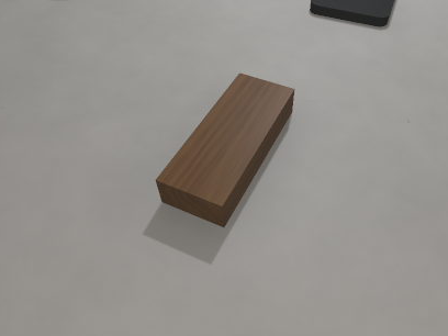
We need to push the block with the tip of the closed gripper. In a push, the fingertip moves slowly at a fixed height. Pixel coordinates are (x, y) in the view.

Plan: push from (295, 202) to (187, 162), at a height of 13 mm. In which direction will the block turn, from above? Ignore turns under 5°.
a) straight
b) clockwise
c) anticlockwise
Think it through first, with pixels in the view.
In the view, it goes mostly left.
The center of mass is at (232, 141).
The push's line passes below the center of mass.
Pushing left, below the center of mass, turns it clockwise.
Answer: b
